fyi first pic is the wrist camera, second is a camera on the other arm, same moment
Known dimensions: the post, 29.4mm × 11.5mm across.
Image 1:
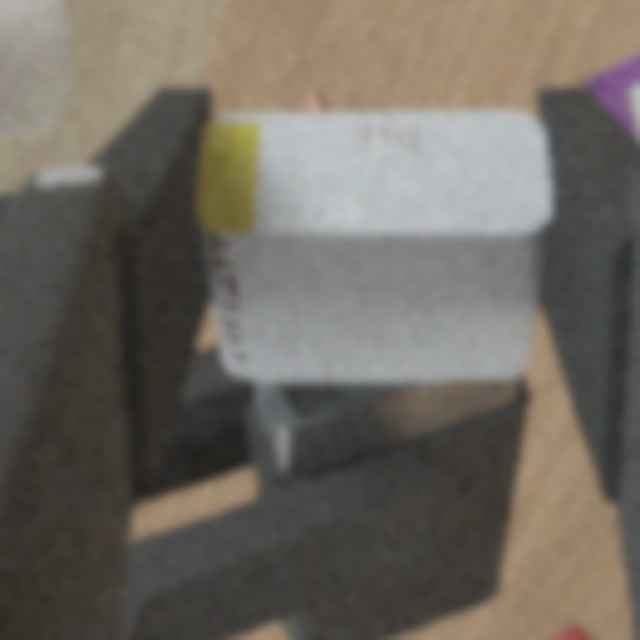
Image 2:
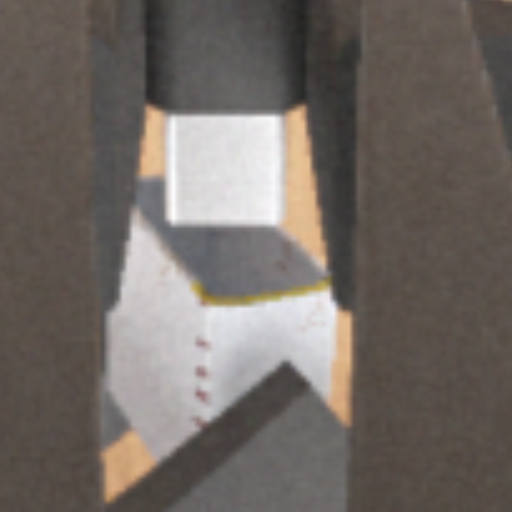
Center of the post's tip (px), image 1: [389, 347]
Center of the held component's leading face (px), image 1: [376, 324]
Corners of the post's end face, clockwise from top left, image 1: [246, 349], [486, 268], [530, 344], [283, 432]
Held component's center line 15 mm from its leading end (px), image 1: [375, 241]
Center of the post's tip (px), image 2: [225, 161]
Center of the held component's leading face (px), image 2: [216, 229]
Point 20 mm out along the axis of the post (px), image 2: [225, 327]
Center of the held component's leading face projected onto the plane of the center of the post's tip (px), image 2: [216, 168]
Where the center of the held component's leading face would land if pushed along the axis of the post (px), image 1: [376, 360]

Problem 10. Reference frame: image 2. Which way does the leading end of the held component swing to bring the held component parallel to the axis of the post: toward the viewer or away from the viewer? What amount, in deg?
1 deg toward

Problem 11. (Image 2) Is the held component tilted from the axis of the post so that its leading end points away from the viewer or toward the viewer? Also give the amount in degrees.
1 deg away

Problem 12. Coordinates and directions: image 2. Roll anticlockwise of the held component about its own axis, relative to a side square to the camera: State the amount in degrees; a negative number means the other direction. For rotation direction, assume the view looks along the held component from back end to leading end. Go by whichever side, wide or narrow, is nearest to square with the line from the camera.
-23

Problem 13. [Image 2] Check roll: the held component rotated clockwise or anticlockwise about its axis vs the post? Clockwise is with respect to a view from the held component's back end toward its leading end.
Clockwise

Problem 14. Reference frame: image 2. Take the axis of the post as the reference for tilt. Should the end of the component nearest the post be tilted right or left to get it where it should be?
left

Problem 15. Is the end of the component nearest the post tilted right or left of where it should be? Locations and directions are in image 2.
right

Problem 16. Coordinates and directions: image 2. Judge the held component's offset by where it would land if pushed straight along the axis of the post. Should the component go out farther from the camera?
Yes

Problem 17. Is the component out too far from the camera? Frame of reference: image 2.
No

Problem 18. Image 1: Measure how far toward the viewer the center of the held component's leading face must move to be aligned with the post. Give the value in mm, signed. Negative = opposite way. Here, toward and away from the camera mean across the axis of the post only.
-1.6

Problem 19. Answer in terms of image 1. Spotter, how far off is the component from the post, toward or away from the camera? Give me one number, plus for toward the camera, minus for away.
+1.6 mm
